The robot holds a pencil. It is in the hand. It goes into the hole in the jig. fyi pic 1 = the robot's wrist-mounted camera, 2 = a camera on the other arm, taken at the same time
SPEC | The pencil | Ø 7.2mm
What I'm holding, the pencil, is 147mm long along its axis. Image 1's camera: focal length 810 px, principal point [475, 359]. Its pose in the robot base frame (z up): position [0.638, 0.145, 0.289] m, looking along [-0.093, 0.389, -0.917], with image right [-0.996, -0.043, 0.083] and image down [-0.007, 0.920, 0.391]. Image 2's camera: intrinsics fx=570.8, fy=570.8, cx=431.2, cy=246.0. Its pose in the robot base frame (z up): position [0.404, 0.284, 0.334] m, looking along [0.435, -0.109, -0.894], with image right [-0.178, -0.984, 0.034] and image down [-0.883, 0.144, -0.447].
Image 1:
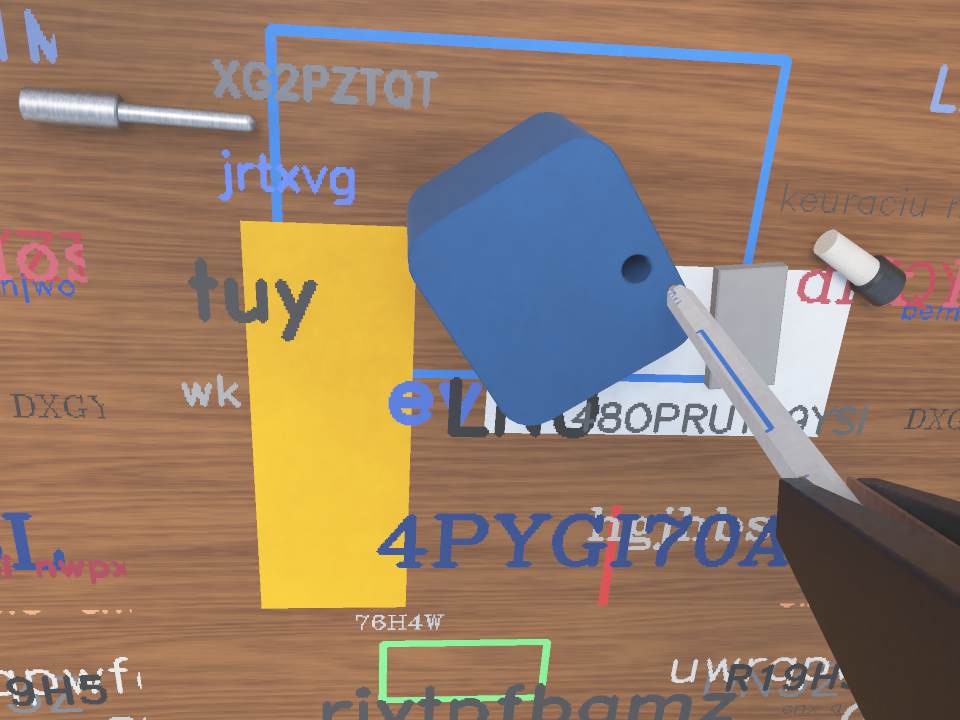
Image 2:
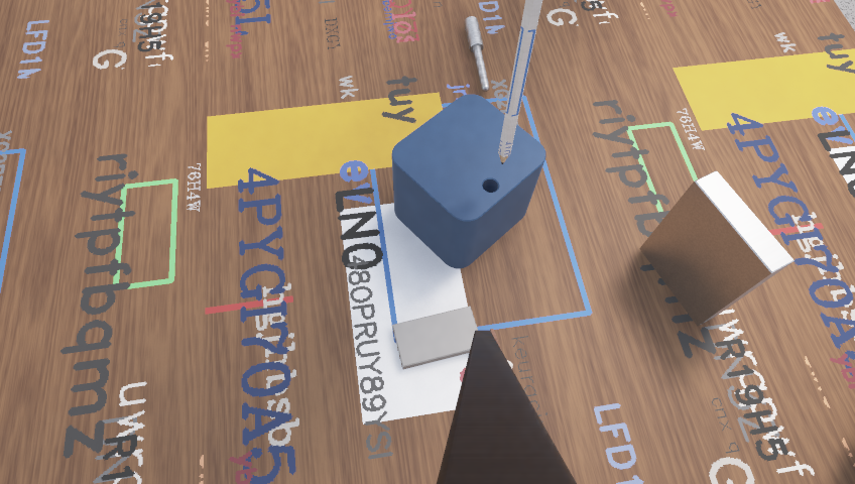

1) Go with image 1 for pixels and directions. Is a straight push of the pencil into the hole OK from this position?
No. Swing the pencil's back end 5° right, pivoting on its leading end. Move the pencil 2.6 mm left and 2.5 mm down in the image. Then push it straight in.
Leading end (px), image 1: [671, 286]
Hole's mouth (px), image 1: [637, 269]
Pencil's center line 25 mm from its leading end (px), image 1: [694, 318]
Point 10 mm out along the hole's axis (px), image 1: [646, 280]
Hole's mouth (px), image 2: [490, 185]
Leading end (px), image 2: [502, 163]
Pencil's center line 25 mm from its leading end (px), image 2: [508, 131]
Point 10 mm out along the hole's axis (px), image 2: [492, 175]
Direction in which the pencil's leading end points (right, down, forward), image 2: [-0.02, 0.52, 0.85]
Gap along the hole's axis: 23.9 mm
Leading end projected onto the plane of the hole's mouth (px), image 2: [496, 188]
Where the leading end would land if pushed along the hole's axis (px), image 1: [646, 261]
